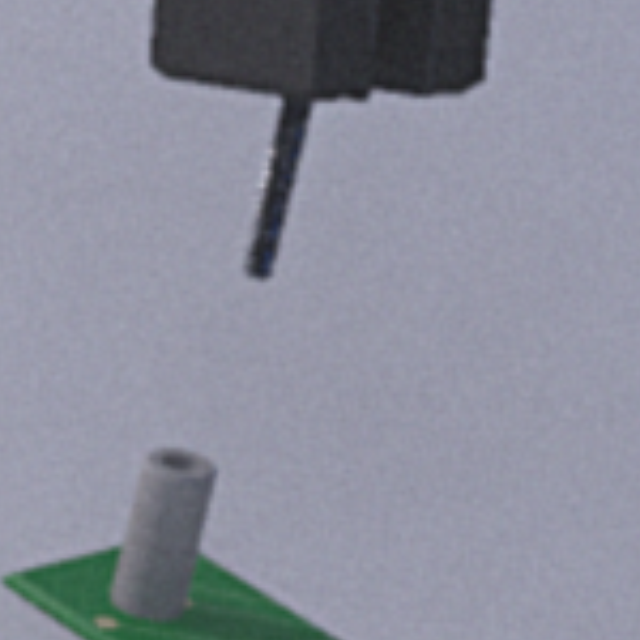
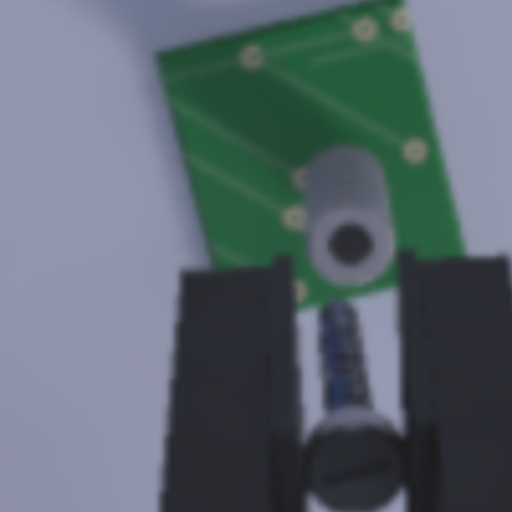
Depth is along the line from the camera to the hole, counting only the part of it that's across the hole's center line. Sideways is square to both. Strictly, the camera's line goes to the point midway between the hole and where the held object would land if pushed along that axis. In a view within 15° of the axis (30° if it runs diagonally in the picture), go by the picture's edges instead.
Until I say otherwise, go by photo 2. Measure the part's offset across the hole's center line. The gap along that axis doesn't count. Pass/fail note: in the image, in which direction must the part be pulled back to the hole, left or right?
Right
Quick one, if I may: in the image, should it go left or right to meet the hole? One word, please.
right
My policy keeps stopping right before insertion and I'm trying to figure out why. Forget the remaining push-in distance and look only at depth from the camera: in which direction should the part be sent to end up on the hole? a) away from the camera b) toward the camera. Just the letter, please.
a
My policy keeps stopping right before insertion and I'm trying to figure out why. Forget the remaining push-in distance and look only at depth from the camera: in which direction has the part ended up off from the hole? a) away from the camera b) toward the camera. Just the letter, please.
b
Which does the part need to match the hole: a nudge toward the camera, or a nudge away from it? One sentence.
It needs a nudge away from the camera.
